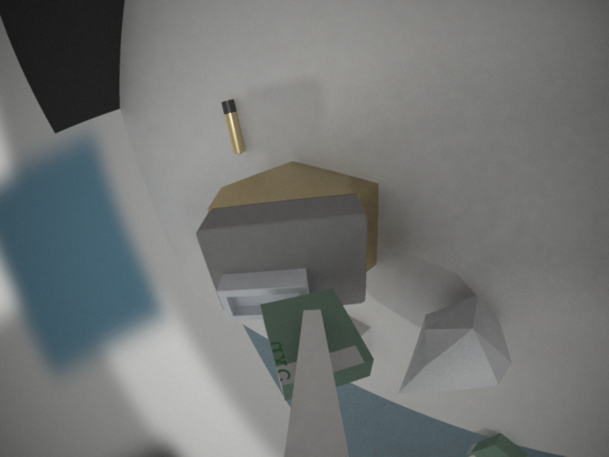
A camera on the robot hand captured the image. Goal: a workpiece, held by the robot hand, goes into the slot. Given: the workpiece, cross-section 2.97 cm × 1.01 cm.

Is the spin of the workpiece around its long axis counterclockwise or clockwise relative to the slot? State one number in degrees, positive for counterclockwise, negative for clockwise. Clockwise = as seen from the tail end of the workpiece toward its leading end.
-3.5
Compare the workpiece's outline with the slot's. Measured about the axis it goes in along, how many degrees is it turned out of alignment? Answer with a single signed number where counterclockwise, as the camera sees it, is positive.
-3.5 degrees
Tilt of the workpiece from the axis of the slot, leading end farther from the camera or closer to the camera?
farther
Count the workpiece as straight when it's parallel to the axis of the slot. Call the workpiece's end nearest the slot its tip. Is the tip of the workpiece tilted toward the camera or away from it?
away
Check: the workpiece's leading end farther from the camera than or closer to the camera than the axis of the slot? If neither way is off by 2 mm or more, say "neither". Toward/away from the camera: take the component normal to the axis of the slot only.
closer
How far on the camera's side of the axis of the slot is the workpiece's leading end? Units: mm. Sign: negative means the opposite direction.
+7.6
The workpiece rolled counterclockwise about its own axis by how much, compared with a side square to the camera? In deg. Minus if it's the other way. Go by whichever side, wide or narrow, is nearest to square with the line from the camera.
-12.0
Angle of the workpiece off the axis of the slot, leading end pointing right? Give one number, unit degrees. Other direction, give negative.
-15.5
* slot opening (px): [264, 305]
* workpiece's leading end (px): [298, 305]
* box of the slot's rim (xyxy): [226, 292, 301, 315]
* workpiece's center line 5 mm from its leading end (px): [301, 313]
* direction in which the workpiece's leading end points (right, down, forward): [-0.27, -0.46, 0.84]
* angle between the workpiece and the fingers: 15.9°
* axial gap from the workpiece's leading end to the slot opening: 5.7 mm
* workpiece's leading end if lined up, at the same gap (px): [262, 314]
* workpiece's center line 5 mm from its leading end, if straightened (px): [297, 314]
